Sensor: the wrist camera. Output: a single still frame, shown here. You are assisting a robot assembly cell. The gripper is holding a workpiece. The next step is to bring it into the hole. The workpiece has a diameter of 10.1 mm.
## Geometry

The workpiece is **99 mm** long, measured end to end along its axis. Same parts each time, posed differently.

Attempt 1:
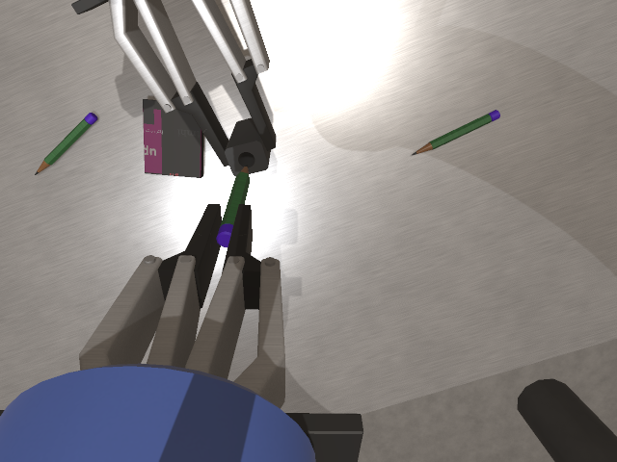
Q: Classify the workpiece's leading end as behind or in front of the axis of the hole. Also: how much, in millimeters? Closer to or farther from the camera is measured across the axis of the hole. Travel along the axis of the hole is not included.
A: 3.9 mm behind
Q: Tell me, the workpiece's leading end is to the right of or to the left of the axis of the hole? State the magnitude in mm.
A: 1.0 mm right

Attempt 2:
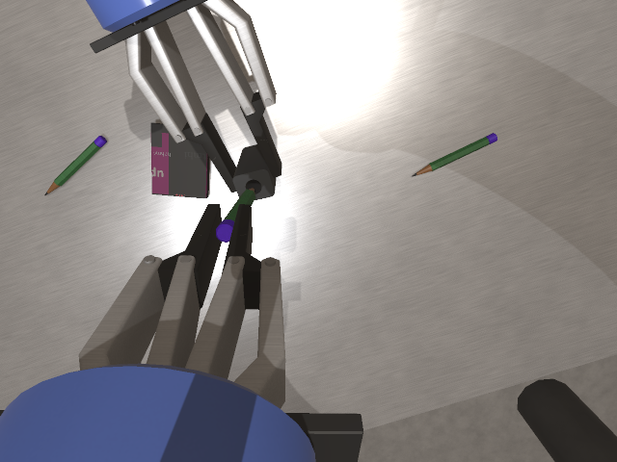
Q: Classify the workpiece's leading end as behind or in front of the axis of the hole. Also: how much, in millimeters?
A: 0.3 mm behind
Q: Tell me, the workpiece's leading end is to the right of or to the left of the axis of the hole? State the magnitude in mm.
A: 0.2 mm right

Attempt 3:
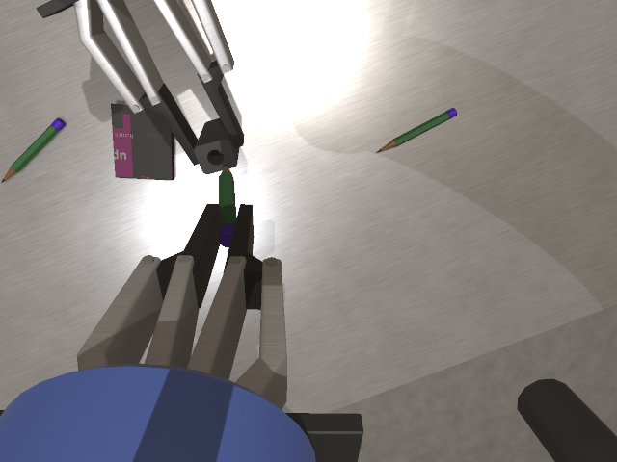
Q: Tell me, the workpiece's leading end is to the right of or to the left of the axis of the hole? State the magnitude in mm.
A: 8.3 mm right

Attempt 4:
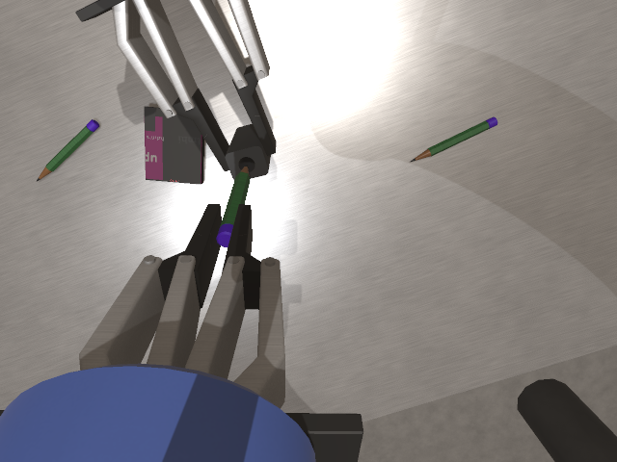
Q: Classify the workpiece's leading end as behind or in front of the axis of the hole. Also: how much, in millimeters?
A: 0.0 mm
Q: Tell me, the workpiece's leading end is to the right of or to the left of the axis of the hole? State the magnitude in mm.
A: 0.0 mm
